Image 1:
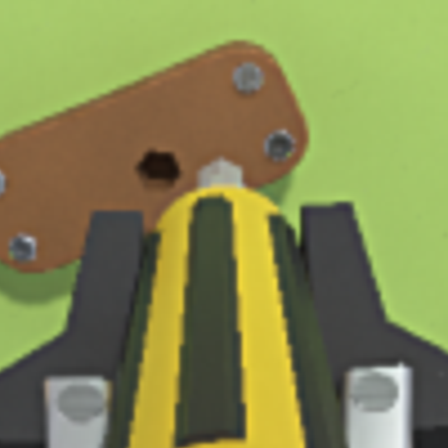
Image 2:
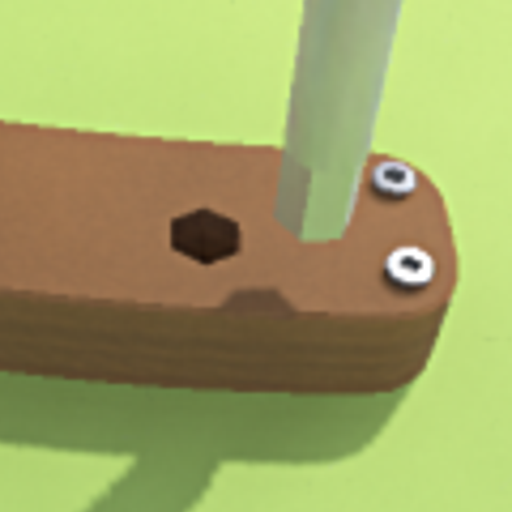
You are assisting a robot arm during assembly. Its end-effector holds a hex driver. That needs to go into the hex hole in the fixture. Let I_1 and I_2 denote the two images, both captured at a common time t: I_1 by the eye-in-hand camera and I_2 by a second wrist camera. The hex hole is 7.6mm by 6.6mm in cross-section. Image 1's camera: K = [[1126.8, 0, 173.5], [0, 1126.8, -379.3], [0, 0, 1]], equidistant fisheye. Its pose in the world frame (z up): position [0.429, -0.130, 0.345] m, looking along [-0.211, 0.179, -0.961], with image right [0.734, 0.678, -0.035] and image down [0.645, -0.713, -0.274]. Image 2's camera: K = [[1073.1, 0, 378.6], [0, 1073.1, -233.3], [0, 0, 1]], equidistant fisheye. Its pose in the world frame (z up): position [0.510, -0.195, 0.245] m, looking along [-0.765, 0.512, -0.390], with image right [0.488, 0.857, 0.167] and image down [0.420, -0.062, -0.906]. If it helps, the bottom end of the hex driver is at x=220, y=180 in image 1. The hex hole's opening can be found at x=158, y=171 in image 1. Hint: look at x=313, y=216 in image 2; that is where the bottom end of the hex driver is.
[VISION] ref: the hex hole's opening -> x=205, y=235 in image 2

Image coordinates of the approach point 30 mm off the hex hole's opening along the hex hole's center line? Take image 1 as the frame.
x=147, y=216
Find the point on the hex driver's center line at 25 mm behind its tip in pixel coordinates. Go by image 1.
x=222, y=229
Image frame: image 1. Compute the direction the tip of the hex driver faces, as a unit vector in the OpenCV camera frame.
[0.03, 0.23, 0.97]
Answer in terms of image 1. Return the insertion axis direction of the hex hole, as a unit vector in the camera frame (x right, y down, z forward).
[0.04, 0.27, 0.96]
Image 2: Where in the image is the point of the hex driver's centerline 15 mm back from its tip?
x=334, y=98
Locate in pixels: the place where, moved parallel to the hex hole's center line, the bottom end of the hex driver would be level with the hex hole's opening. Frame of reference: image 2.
x=302, y=271
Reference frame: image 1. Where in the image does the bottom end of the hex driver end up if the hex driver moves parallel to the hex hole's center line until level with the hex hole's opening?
x=220, y=169
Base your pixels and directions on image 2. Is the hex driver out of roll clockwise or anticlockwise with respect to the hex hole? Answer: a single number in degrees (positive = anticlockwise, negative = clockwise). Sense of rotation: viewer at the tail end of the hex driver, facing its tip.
-22
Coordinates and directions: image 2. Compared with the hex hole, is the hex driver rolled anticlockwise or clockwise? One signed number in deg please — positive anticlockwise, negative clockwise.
-22
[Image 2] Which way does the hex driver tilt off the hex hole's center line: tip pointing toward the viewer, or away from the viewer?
Away
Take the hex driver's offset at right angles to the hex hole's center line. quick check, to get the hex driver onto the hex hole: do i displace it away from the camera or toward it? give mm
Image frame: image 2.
away from the camera, 2.5 mm
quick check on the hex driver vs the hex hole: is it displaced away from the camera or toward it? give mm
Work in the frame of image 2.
toward the camera, 2.5 mm
